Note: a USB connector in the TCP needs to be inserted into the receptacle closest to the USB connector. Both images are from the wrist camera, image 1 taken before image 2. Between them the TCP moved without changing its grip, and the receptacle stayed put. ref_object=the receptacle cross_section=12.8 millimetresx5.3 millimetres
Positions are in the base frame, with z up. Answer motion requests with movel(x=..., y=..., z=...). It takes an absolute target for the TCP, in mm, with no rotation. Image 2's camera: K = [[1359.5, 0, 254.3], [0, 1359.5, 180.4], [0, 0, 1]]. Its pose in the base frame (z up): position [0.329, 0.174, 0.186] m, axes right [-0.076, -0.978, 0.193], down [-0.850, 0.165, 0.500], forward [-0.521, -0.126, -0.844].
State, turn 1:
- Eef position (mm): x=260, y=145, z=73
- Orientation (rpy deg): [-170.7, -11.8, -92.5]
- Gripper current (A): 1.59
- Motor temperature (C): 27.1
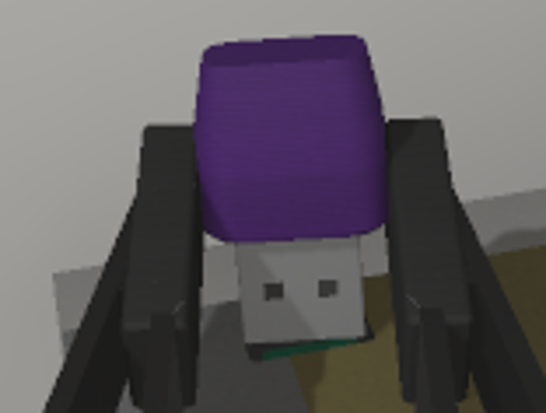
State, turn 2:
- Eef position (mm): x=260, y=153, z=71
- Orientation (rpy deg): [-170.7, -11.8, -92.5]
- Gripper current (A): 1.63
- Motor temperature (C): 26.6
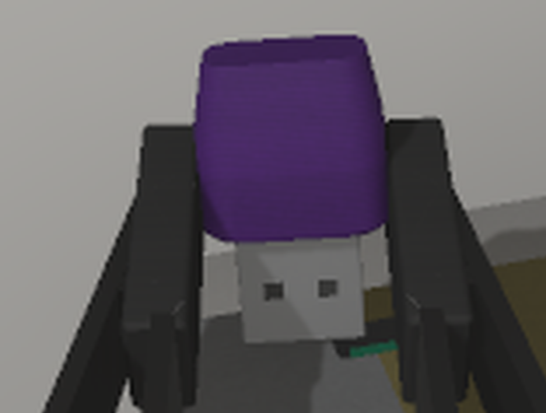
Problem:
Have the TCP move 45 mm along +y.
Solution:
movel(x=260, y=198, z=71)
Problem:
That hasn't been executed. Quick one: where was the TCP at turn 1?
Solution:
x=260, y=145, z=73
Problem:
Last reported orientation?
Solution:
[-170.7, -11.8, -92.5]
